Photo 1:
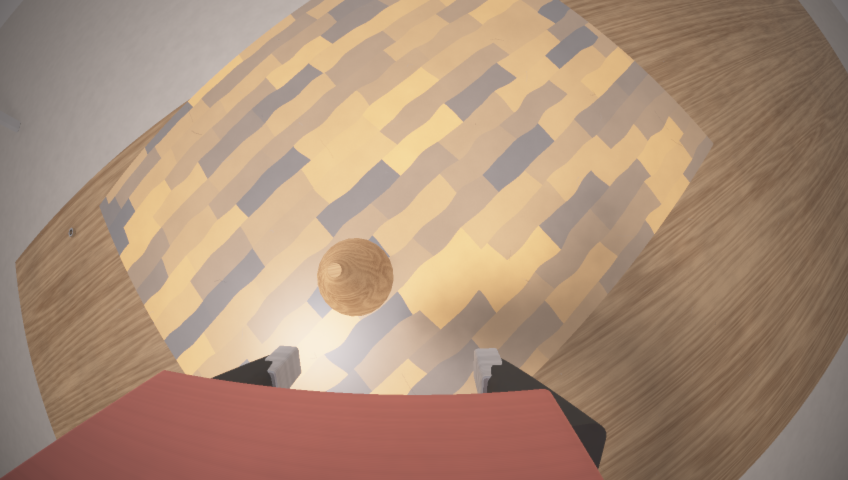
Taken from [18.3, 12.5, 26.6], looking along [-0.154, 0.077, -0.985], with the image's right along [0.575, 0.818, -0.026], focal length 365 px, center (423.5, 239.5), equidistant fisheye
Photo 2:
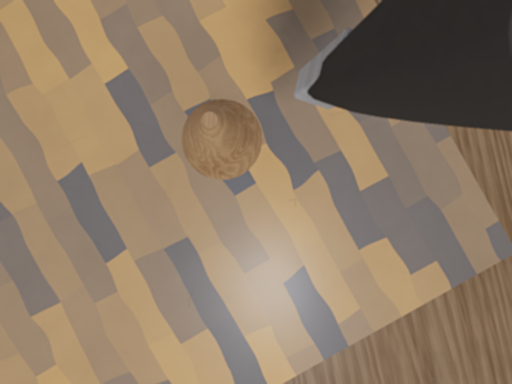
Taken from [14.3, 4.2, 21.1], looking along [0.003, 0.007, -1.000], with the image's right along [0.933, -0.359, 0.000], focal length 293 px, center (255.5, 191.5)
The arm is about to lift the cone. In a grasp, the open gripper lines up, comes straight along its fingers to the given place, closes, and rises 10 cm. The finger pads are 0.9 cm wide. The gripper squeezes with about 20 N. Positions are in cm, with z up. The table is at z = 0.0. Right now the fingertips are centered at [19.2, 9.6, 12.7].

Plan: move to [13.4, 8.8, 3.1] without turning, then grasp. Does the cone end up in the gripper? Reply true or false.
true
